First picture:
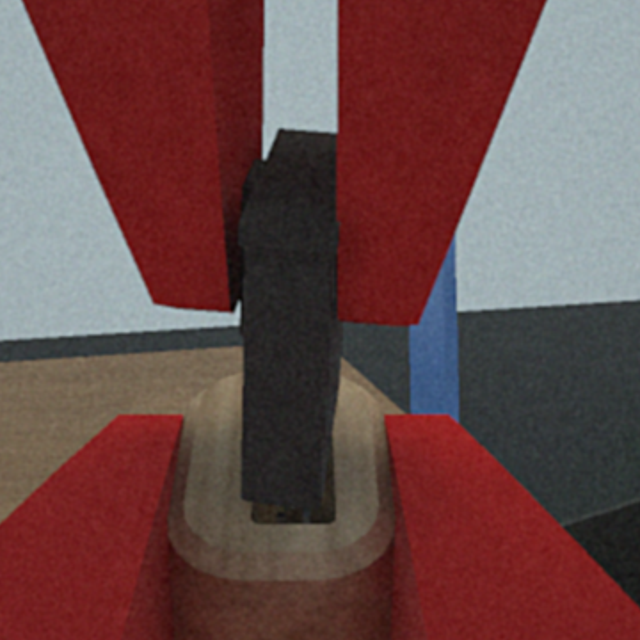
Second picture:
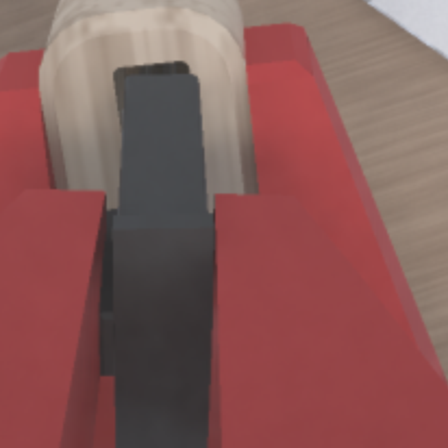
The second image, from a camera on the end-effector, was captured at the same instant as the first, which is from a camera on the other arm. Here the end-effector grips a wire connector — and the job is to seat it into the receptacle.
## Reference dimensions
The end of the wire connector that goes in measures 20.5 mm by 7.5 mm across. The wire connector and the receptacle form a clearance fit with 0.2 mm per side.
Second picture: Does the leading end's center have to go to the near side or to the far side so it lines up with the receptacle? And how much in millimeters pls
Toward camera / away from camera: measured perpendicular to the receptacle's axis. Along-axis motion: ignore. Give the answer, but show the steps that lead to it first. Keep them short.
The second picture: leading end at (162, 163), receptacle at (162, 154)
The first picture: leading end at (294, 437), receptacle at (294, 451)
Let g be the gap along the axis, d the offset away from the second picture's camera, and s the offset to the right in the second picture
s ≈ 0.0 mm
In the second picture it looks 0.9 mm out along the axis: 0.5 g + 0.87 d = 0.9
In the first picture it looks 1.3 mm out along the axis: 0.79 g - 0.61 d - 0.12 s = 1.3
Solving: g = 1.7 mm, d = 0.1 mm
Final answer: Near side, 0.1 mm
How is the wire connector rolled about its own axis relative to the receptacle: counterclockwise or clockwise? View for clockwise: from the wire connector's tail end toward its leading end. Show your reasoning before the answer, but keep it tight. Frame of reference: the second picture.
Across its leading end, its midline runs from (125, 163) to (198, 162)
Matched to the receptacle, that would run from (126, 167) to (198, 158)
So it's rolled about 7° clockwise
Final answer: Clockwise
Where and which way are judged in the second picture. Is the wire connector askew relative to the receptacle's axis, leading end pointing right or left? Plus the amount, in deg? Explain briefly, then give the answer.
Leading end at (162, 163)
20 mm back along its center line: (162, 280)
If it were straight, that would be at (154, 281)
The difference has a component of 8.2 px right
At about 11.35 px/mm, that's 8.2 / 11.35 = 0.7 mm
Its tail end leans asin(0.7 / 20) = 2° that way, so its leading end points left
Final answer: Left, 2°
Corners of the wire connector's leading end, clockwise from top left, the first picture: (272, 375), (340, 382), (320, 512), (238, 503)
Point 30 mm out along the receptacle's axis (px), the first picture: (293, 178)
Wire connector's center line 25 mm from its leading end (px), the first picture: (303, 212)
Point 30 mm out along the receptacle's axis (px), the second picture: (150, 342)
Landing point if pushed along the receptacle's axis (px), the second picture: (162, 154)
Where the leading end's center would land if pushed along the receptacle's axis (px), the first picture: (294, 451)
